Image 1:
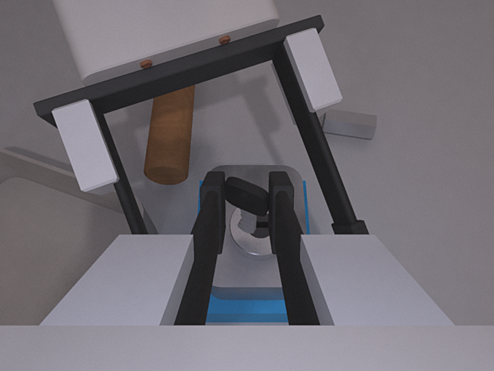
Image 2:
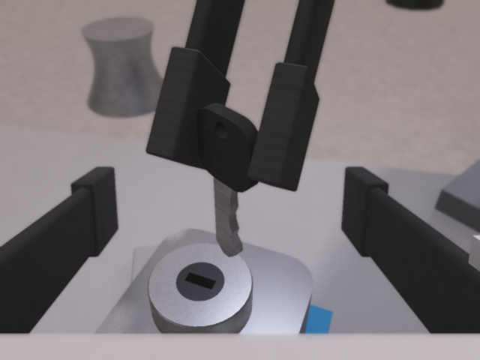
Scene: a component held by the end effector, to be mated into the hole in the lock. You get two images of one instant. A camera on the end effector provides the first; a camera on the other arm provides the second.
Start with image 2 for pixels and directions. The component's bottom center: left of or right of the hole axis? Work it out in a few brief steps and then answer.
Bottom at (229, 252), hole at (200, 280)
Gap along the axis ≈ 8.8 mm
Pushed straight in, it lands at (229, 272)
Its miss has a component of 30.0 px right
Scale that way ≈ 3.43 px/mm
Offset = 30.0 / 3.43 = 8.7 mm
=> Right
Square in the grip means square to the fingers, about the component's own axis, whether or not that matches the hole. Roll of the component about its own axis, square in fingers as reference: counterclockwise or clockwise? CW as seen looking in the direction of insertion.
Clockwise
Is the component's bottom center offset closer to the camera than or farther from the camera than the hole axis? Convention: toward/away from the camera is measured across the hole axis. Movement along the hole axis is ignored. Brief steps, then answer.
Image 2: bottom at (229, 252), hole at (200, 280)
Image 1: bottom at (246, 229), hole at (260, 224)
Let g be the gap along the axis, d the offset away from image 2's camera, and s the offset to the right in image 2
s ≈ 8.7 mm
In image 2 it looks 6.9 mm out along the axis: 0.63 g + 0.78 d - 0.04 s = 6.9
In image 1 it looks -2.9 mm out along the axis: 0.37 g - 0.79 d - 0.49 s = -2.9
Solving: g = 8.6 mm, d = 2.3 mm
=> Farther
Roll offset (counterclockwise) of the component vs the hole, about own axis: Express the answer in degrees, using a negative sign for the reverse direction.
-25
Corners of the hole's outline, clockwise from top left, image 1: (251, 221), (269, 221), (269, 227), (251, 227)
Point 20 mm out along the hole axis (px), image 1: (261, 208)
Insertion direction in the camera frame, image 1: [0.00, 0.46, 0.89]
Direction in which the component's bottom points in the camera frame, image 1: [0.00, 0.46, 0.89]
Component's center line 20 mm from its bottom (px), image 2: (228, 198)
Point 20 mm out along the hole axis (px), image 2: (196, 231)
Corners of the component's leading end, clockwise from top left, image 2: (223, 252), (230, 247), (235, 252), (229, 257)
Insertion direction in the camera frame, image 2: [0.01, 0.78, 0.62]
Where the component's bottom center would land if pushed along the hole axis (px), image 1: (246, 236)
